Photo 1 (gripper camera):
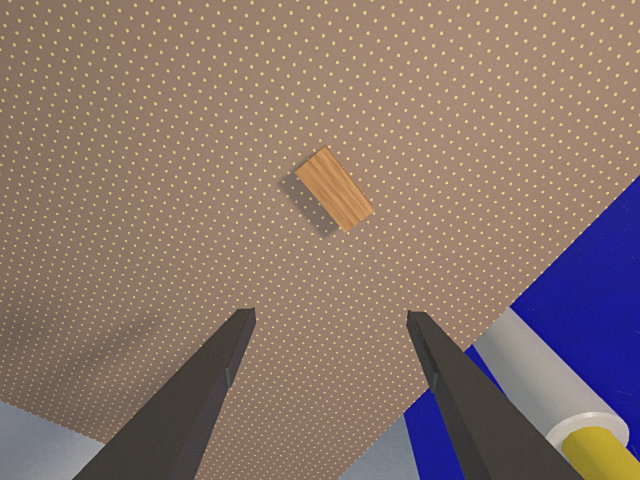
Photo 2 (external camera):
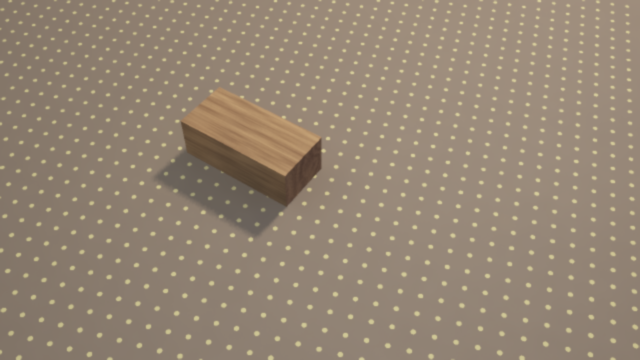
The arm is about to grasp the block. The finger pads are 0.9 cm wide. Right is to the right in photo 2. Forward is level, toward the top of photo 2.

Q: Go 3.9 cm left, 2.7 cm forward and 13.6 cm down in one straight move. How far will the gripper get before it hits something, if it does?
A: About 12.9 cm
